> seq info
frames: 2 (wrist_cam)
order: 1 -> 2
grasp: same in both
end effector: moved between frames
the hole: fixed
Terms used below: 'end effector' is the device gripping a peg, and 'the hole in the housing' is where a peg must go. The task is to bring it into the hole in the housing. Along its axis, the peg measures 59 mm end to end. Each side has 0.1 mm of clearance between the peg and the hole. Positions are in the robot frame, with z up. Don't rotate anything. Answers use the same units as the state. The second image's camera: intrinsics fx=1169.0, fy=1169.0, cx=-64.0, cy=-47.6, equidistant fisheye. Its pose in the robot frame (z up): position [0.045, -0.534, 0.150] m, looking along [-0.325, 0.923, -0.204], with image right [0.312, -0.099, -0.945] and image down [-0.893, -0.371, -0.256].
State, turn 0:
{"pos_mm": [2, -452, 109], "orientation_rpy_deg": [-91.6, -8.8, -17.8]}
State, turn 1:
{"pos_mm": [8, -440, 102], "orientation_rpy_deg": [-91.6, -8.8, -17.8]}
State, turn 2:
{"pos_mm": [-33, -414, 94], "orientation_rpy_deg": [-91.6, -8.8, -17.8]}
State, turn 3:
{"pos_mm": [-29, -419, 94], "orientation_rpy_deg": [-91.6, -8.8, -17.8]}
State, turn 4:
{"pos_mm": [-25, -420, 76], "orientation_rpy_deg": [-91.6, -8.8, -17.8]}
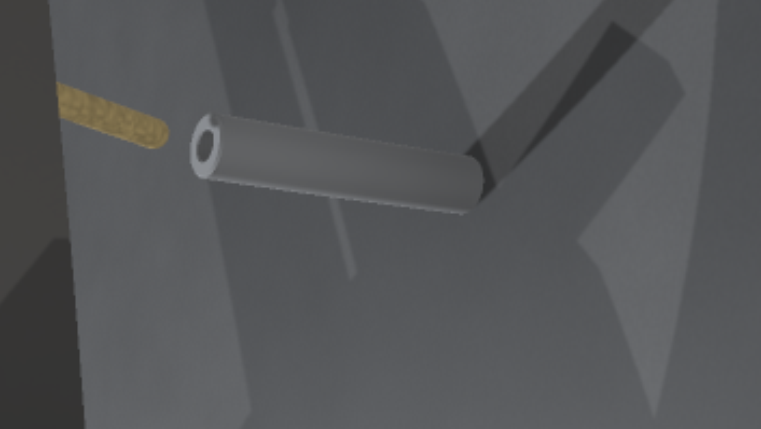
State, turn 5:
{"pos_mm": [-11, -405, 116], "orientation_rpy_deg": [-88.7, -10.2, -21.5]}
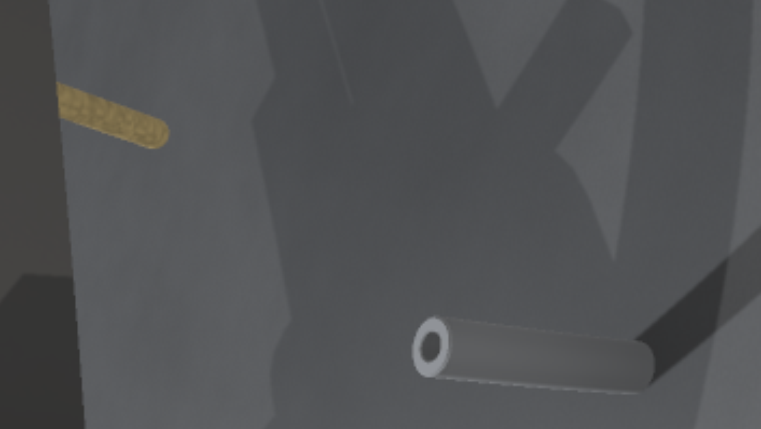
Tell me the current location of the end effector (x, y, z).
[-11, -405, 116]
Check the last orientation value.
[-88.7, -10.2, -21.5]
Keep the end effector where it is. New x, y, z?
[-11, -405, 116]
